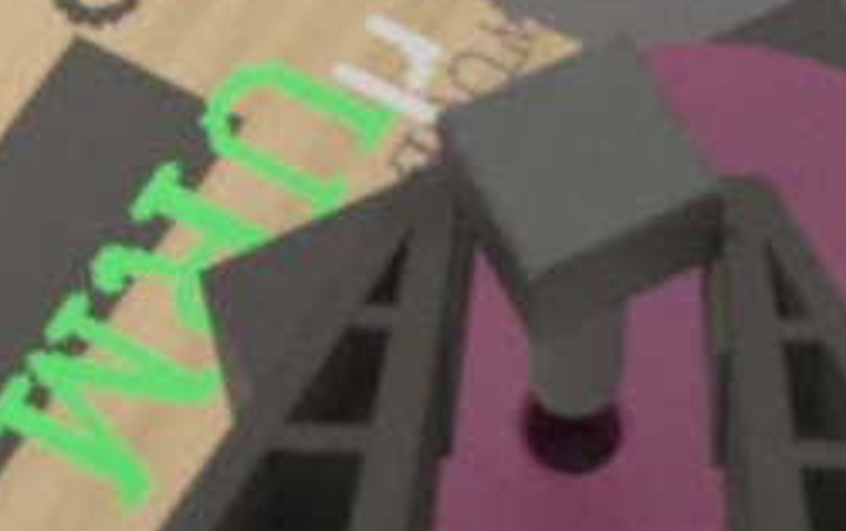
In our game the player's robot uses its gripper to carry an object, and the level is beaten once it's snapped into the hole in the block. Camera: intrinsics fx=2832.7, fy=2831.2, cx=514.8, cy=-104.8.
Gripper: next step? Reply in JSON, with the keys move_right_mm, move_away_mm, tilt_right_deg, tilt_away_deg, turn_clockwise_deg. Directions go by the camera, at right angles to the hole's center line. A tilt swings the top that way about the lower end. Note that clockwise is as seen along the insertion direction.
{"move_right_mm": 0.0, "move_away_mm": 0.0, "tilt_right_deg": 0, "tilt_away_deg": 0, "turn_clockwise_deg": 0}
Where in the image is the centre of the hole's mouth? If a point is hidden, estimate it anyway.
(573, 426)
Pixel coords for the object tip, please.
(574, 375)
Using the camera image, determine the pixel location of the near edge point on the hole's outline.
(572, 473)
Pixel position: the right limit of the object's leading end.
(609, 376)
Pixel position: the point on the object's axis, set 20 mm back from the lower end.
(577, 247)
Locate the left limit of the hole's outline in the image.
(524, 424)
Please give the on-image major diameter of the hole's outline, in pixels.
99 px
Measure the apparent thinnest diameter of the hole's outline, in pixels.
92 px
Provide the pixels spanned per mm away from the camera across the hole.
13.3
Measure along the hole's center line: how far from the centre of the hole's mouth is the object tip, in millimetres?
9.0 mm
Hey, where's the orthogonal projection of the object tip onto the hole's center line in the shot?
(575, 375)
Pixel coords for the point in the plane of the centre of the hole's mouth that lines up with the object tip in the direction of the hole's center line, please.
(573, 426)
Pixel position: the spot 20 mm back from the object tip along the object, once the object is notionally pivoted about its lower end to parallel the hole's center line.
(578, 247)
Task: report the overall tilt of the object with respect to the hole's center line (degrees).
0°
